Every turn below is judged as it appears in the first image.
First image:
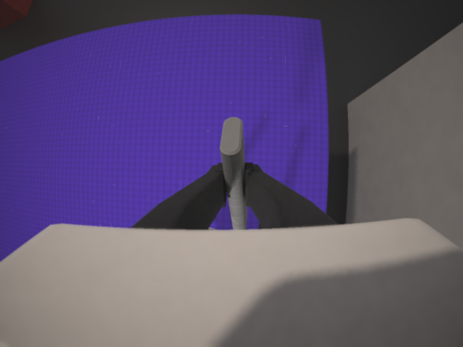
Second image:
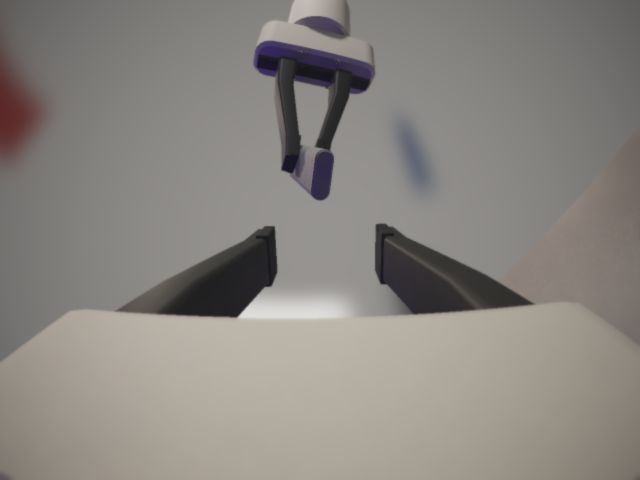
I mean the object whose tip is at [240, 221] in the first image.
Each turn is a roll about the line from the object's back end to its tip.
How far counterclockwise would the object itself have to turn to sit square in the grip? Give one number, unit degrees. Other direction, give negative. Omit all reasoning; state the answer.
+5
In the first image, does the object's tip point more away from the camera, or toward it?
away
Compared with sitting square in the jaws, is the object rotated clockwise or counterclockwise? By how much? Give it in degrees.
clockwise, 5 deg
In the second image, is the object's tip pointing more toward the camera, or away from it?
toward
